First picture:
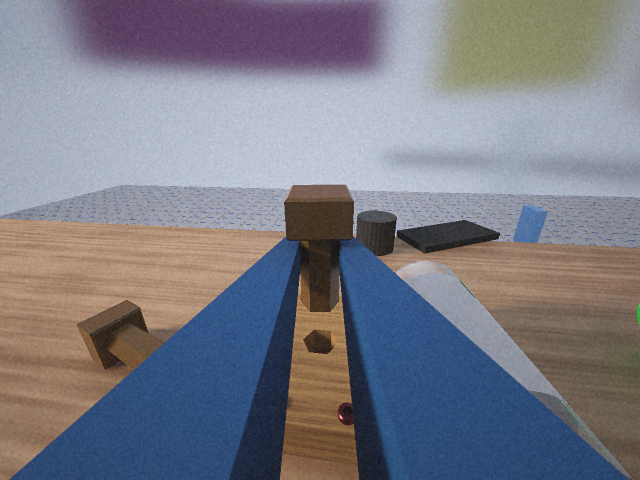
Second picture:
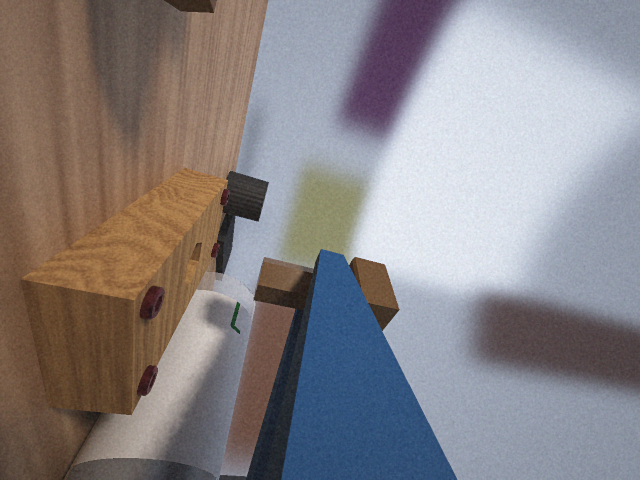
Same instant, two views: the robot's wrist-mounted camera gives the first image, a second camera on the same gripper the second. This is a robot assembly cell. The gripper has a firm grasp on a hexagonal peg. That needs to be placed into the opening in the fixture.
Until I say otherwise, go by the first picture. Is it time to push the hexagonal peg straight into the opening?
Not yet. Turn the hexagonal peg 8 degrees clockwise, as seen from its tail end. Then slide it straight in.
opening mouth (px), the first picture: x=320, y=341
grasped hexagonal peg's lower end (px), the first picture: x=320, y=301
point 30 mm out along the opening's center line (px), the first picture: x=320, y=284
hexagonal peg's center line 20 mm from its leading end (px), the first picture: x=319, y=259
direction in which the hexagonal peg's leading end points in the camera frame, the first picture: [0.01, 0.92, 0.40]
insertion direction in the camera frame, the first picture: [0.01, 0.92, 0.40]
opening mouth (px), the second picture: x=193, y=263
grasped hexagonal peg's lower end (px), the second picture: x=258, y=277
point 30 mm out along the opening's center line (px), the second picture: x=282, y=282
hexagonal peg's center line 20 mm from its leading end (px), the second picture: x=313, y=289
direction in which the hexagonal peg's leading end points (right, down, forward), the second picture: [-0.94, -0.25, -0.22]
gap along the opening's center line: 22 mm
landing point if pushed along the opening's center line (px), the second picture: x=193, y=263
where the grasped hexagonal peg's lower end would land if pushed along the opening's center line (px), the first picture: x=320, y=341
